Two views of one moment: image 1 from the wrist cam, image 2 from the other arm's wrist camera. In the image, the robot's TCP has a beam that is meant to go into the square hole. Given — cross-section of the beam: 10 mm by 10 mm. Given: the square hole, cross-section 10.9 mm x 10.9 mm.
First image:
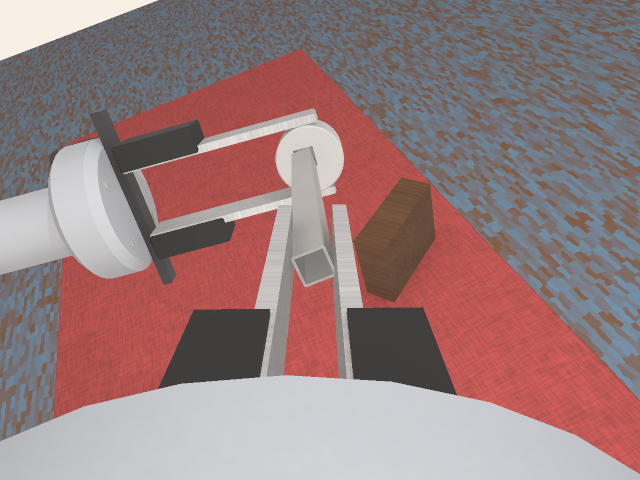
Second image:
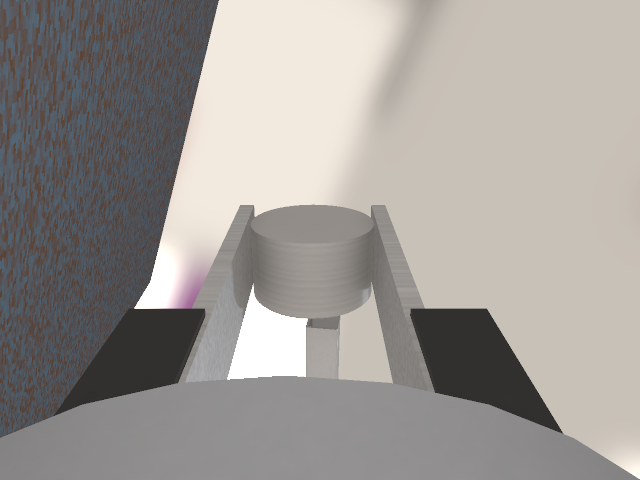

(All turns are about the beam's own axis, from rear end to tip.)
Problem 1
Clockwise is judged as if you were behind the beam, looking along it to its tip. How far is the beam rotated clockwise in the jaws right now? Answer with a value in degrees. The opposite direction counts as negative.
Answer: -21.7

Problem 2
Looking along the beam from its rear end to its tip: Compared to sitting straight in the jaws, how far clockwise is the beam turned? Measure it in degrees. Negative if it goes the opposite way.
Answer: -21.7

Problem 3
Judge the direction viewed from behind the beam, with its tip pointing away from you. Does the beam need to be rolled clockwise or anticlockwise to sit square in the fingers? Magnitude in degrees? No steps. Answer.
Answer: 21.7° clockwise
